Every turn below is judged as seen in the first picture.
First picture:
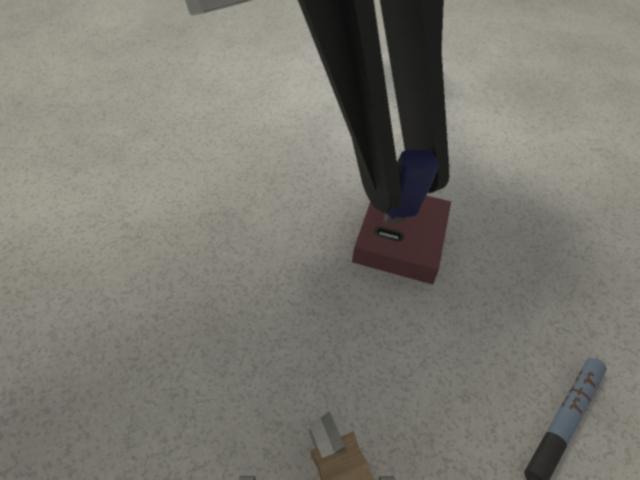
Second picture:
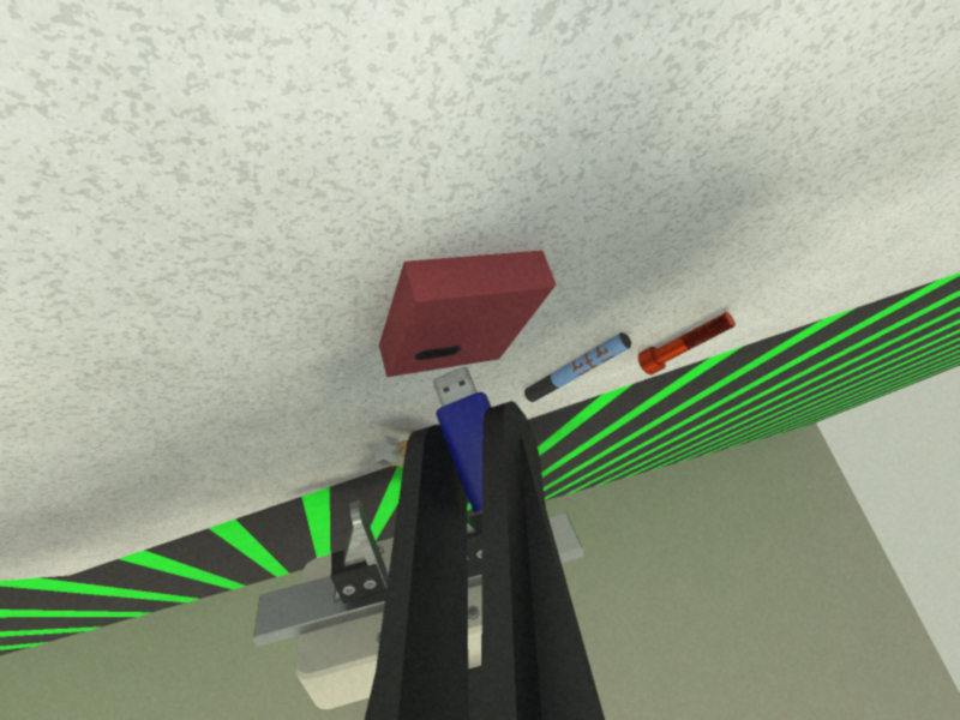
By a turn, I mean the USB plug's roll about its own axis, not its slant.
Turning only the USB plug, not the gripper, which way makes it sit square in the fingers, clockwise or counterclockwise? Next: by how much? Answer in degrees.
counterclockwise, 17 degrees
